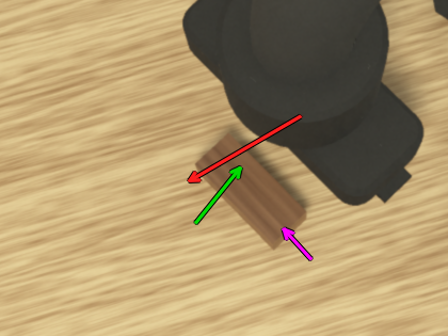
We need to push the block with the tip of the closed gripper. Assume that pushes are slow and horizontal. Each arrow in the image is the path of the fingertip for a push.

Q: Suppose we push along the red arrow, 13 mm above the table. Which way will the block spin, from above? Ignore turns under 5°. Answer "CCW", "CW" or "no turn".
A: CCW

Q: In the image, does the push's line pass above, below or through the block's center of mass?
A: Above it

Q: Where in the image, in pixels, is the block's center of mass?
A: [251, 192]

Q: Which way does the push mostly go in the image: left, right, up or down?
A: left
